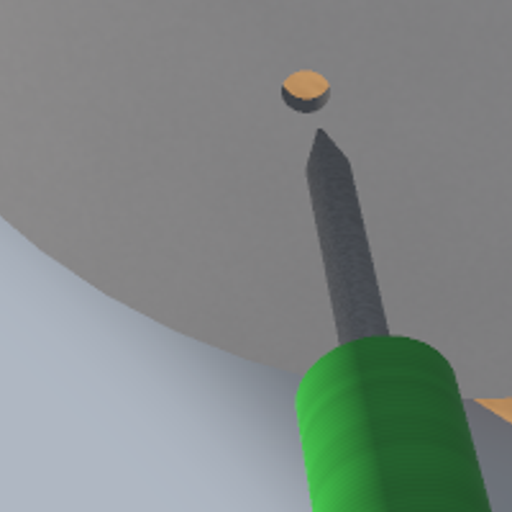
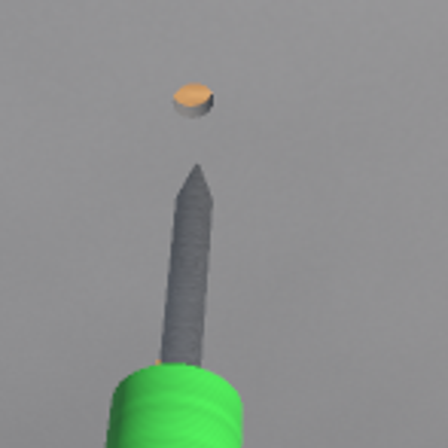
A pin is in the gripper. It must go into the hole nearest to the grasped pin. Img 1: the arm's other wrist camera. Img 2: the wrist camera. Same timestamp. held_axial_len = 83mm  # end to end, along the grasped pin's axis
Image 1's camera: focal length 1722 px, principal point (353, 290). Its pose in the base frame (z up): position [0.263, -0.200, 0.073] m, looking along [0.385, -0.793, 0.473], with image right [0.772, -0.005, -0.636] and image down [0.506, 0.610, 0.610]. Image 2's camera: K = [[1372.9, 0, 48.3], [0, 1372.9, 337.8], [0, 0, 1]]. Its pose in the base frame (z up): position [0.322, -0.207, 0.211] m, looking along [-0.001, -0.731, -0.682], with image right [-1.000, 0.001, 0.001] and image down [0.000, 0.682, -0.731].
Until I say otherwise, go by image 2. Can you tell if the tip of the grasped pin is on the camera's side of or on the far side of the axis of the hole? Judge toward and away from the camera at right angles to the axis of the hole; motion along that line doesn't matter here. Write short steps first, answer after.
Image 2: tip at (197, 165), hole at (193, 101)
Image 1: tip at (319, 131), hole at (306, 91)
Let g be the gap along the axis, d the offset away from image 2's camera, and s the offset to the right in image 2
s ≈ -0.3 mm
In image 2 it looks 6.2 mm out along the axis: 0.55 g + 0.83 d = 6.2
In image 1 it looks 3.1 mm out along the axis: 0.53 g - 0.75 d - 0.4 s = 3.1
Solving: g = 8.4 mm, d = 1.9 mm
Answer: Far side
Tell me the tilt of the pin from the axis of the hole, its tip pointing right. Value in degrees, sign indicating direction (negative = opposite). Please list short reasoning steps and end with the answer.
Tip at (197, 165)
30 mm back along its center line: (177, 397)
If it were straight, that would be at (219, 383)
The difference has a component of 43.3 px left
At about 12.29 px/mm, that's 43.3 / 12.29 = 3.5 mm
Its back end leans asin(3.5 / 30) = 7° that way, so its tip points right
Answer: 7
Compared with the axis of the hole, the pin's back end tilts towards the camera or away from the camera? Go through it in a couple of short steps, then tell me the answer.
If it were straight, the pin would be seen about 36° from end-on
It's seen about 39° from end-on
Its back end leans 39 - 36 = 3° away from the camera, so its tip points towards the camera
Answer: Away
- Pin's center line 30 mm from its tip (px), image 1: (374, 385)
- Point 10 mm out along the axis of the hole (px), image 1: (304, 158)
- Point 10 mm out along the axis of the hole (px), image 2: (199, 159)
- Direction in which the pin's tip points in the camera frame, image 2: [0.13, -0.72, 0.68]
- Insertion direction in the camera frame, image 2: [0.02, -0.68, 0.73]
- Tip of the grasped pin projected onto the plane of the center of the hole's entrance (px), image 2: (192, 117)
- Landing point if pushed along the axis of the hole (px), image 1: (320, 76)
